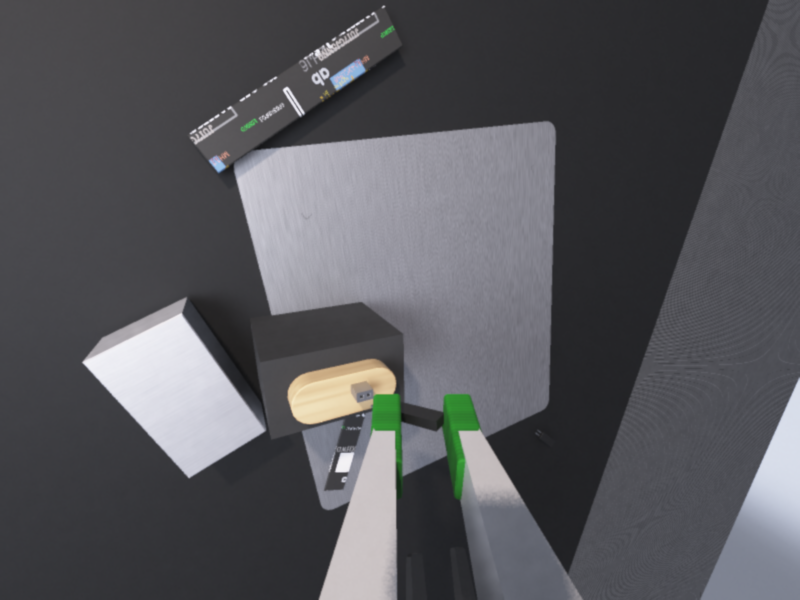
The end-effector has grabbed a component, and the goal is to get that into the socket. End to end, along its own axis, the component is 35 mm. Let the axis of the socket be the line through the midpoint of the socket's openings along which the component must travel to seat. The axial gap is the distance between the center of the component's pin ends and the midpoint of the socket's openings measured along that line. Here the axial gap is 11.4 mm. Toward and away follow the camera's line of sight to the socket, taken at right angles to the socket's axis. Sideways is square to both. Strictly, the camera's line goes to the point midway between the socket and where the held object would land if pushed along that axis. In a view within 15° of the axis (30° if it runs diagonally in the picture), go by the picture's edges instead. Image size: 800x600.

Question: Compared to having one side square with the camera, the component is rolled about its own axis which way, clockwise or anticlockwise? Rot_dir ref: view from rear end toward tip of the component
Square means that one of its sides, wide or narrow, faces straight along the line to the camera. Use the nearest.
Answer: anticlockwise
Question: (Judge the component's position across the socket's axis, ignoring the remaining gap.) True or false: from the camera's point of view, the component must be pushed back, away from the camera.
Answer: True
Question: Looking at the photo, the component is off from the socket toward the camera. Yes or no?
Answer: Yes
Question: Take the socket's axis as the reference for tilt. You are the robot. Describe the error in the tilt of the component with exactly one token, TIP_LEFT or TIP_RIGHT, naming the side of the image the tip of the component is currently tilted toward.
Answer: TIP_LEFT
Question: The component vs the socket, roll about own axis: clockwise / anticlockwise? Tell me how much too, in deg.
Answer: Unclear from this view: probably between 27° clockwise and 5° anticlockwise. I'd look again from closer, or from another side.
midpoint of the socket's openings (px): [365, 396]
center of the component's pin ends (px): [373, 404]
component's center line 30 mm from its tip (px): [429, 419]
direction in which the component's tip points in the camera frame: [-0.81, -0.03, 0.59]
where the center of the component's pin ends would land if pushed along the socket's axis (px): [365, 392]
